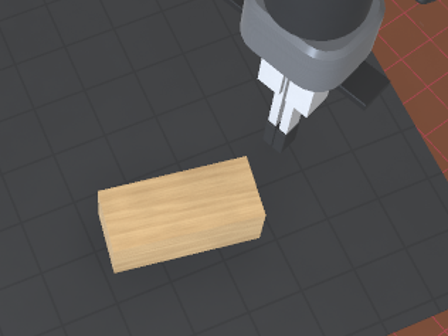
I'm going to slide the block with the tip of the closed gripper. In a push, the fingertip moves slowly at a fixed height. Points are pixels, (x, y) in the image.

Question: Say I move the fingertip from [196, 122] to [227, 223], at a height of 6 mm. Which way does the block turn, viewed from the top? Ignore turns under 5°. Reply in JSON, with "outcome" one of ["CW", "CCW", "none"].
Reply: {"outcome": "CW"}
